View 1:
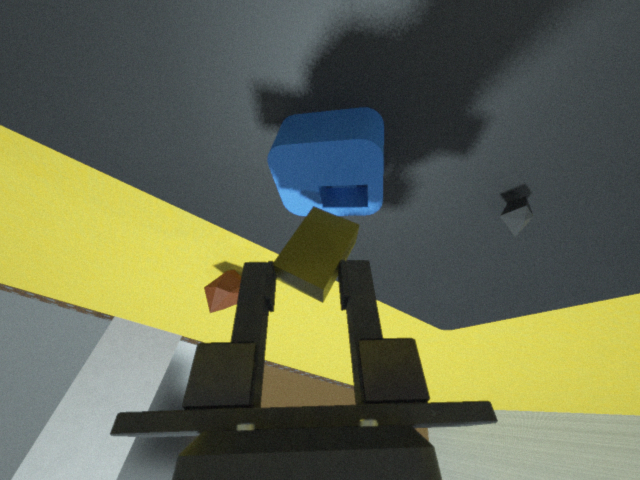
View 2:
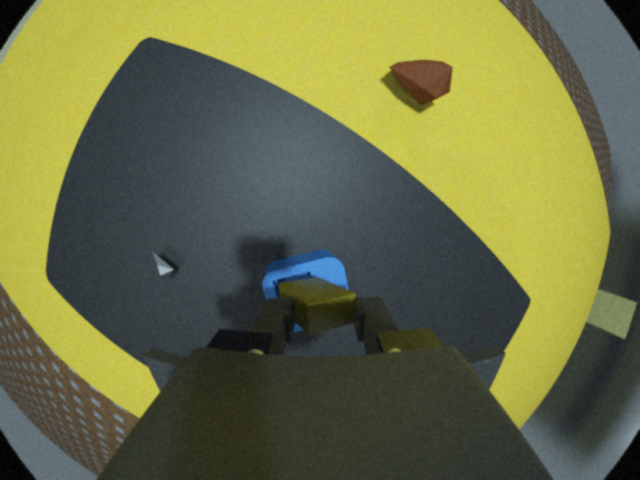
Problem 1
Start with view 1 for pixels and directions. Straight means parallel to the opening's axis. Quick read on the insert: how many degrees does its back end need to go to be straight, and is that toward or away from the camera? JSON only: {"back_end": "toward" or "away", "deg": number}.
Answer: {"back_end": "toward", "deg": 3}

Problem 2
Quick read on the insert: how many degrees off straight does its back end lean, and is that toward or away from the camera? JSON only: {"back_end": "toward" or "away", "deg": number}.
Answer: {"back_end": "away", "deg": 3}

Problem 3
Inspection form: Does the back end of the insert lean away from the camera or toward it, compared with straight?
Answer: The back end leans 3° away from the camera.

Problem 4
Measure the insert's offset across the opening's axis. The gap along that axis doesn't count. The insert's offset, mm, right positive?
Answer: -2.5 mm

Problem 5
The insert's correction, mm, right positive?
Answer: 2.5 mm

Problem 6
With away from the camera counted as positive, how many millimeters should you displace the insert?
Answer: -3.1 mm

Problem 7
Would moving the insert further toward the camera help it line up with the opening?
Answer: Yes

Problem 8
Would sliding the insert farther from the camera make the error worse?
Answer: Yes

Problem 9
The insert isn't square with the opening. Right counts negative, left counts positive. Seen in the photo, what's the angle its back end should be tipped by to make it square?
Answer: -19°

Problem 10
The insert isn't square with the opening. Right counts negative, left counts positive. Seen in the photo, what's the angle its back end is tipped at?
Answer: 19°

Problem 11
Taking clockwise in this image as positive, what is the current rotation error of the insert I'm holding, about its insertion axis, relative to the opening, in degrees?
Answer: +11°

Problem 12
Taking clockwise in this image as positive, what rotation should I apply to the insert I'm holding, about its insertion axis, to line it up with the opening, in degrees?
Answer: -11°
